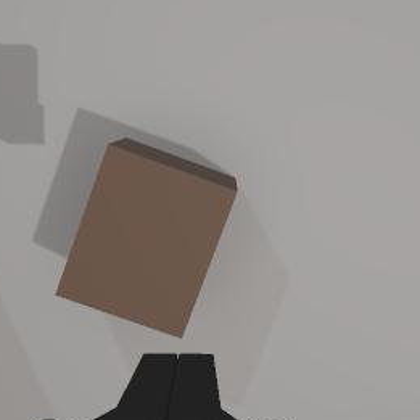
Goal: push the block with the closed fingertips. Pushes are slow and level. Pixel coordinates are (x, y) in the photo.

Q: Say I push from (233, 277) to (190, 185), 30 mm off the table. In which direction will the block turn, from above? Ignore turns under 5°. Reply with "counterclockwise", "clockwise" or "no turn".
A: counterclockwise

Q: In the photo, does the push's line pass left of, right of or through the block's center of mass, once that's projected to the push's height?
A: Right of it

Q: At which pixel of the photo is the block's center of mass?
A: (152, 231)
